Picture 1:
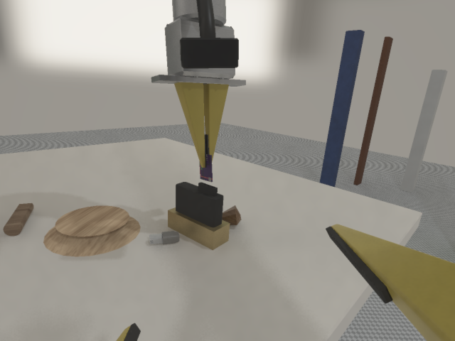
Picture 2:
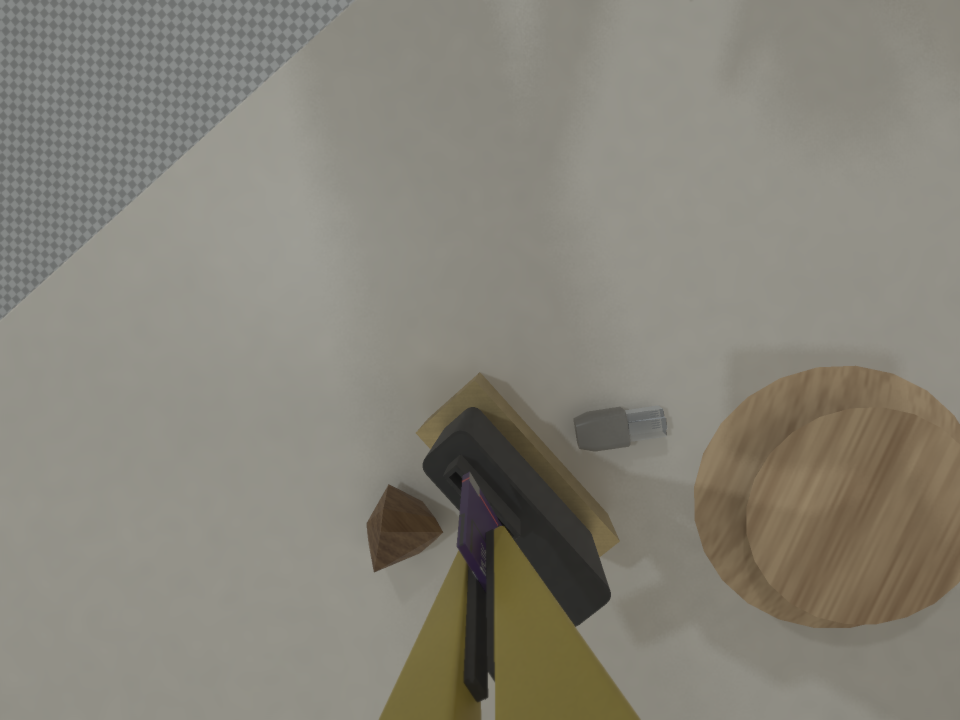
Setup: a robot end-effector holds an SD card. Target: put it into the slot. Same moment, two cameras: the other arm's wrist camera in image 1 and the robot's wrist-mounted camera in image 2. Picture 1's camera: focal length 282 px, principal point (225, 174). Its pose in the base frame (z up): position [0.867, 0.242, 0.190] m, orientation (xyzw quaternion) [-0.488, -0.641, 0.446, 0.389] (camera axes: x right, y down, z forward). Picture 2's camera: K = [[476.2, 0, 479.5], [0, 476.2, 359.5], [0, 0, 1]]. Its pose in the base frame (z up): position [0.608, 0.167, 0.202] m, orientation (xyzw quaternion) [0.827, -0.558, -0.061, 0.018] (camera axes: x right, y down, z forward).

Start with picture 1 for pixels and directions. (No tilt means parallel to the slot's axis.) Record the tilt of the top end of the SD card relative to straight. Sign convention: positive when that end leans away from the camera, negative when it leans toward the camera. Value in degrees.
6°

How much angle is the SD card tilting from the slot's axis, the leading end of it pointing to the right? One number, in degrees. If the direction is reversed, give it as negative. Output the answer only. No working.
+5

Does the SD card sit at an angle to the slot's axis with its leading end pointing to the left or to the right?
right

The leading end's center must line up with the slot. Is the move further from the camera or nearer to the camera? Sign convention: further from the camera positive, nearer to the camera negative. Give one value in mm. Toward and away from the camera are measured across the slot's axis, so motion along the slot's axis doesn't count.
+2.3

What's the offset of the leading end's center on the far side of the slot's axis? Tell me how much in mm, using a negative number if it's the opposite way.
-2.3

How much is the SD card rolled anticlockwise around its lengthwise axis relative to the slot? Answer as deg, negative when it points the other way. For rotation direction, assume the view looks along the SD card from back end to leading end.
-14

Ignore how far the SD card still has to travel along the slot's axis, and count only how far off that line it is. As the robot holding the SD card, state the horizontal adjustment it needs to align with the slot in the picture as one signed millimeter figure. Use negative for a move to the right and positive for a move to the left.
-2.1 mm

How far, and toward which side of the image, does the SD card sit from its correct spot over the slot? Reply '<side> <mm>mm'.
left 2.1mm
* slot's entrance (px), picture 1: (207, 185)
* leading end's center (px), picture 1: (206, 180)
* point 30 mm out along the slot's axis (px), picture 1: (208, 161)
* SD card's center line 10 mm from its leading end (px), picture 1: (205, 172)
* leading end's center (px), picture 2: (488, 509)
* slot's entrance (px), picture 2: (481, 506)
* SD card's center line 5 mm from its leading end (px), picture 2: (488, 519)
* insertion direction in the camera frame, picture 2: [0.08, -0.10, 0.99]
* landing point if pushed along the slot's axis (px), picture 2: (489, 499)
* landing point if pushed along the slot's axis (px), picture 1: (206, 185)

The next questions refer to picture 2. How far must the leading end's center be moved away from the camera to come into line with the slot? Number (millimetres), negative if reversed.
+2.4

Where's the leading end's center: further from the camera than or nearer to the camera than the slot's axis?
nearer
